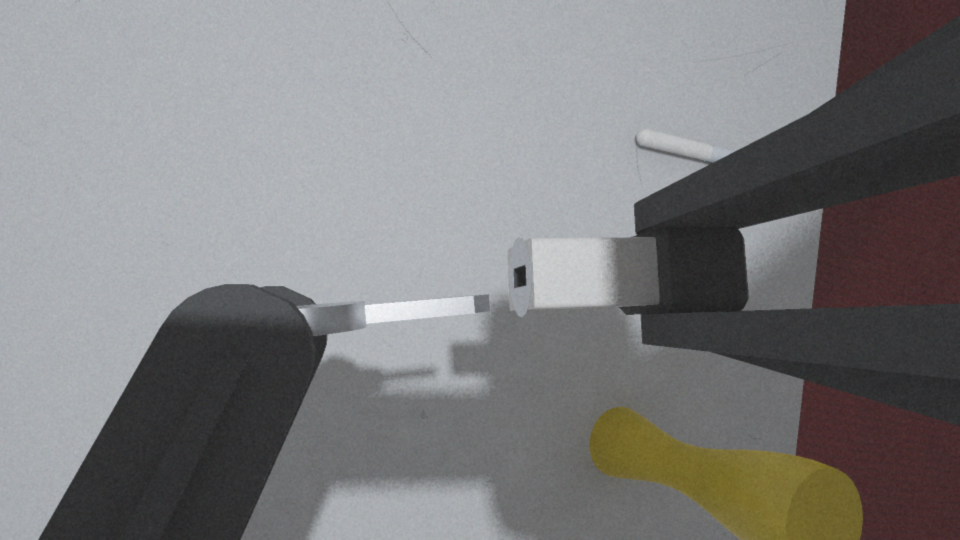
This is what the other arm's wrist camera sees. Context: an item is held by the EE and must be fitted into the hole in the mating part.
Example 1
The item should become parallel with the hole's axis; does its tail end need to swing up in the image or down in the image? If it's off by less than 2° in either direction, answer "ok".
up

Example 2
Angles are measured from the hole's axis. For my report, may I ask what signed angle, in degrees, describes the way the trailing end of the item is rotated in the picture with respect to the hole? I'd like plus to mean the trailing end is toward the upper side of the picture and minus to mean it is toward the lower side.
-3°

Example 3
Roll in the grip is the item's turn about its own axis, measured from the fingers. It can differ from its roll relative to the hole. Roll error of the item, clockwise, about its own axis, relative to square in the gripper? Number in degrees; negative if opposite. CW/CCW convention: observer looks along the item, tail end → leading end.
0

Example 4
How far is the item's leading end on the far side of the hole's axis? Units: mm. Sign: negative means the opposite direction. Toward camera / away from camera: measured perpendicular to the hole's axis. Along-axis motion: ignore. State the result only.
0

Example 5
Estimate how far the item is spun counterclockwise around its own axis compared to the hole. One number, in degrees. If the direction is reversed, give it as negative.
-3

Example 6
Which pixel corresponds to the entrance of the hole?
[519, 276]

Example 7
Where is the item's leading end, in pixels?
[488, 302]

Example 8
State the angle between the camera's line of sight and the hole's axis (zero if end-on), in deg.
74°

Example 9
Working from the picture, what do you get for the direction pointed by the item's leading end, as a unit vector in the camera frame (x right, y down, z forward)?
[0.97, -0.08, 0.21]

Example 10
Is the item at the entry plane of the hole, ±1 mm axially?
no

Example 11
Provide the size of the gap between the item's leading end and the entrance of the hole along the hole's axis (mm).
5 mm

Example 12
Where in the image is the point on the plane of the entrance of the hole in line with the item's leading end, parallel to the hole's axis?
[520, 301]

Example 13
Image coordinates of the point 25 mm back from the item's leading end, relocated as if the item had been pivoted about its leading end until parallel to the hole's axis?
[327, 307]

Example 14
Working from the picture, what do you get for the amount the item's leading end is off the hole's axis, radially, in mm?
4 mm
